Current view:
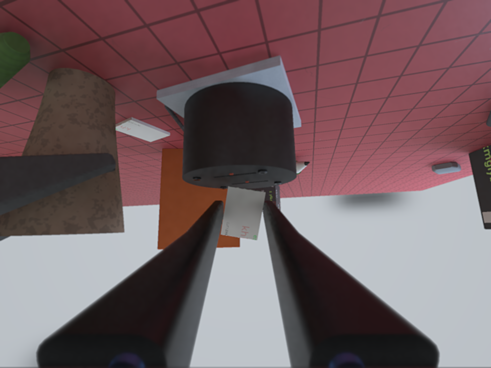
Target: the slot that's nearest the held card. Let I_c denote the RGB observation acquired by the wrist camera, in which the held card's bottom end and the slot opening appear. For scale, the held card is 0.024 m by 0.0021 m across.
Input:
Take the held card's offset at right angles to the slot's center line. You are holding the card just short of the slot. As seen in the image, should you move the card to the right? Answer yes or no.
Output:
Yes
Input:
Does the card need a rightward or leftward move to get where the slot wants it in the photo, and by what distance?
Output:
Rightward, 1.6 mm
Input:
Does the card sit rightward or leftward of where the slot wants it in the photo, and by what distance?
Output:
Leftward, 1.6 mm
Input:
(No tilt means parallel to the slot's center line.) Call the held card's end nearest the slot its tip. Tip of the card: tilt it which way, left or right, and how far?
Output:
11° to the left
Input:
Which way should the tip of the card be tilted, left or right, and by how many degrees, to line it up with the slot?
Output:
Left, 11 degrees
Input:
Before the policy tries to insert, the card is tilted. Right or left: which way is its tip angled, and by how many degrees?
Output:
Right, 11 degrees
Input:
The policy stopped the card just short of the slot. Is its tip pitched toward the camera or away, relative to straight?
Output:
Its tip is pitched toward the camera.
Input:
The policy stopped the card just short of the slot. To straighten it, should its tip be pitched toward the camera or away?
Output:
Its tip should be pitched away from the camera.
